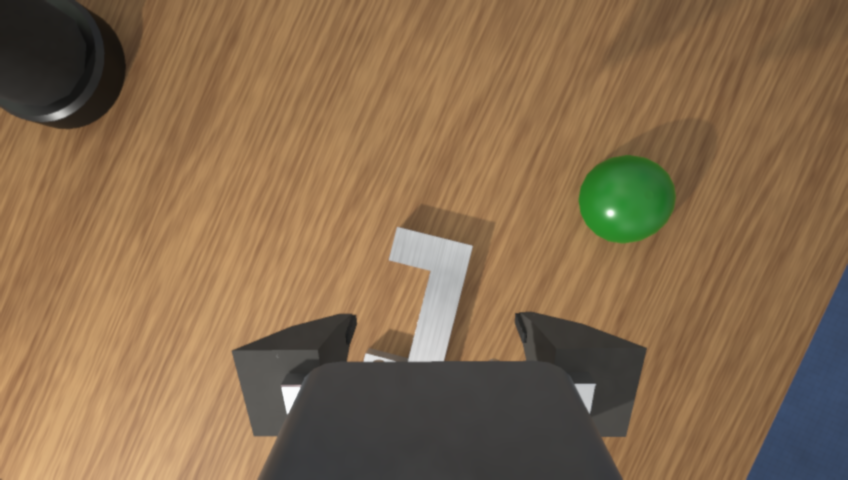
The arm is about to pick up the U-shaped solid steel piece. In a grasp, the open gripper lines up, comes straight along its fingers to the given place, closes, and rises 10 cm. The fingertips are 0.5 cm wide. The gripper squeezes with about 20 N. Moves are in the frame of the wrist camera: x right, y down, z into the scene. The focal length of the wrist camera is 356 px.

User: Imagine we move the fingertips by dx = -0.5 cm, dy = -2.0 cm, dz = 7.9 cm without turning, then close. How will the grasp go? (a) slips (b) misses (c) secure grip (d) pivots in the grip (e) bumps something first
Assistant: b

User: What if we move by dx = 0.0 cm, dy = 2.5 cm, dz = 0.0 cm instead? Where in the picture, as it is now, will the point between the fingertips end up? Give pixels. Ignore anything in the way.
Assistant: (435, 374)

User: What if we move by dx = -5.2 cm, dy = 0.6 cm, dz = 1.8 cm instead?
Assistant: (329, 322)

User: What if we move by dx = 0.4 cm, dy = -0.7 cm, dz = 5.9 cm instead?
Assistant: (439, 285)

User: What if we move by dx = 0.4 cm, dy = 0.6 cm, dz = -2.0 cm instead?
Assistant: (447, 345)

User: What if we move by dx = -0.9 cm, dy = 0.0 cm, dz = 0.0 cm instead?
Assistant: (414, 318)

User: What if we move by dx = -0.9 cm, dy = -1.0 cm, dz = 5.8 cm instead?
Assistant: (417, 281)

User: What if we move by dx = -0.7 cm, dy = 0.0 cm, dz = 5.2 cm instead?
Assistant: (420, 298)

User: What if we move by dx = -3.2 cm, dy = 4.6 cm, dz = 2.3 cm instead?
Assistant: (371, 399)
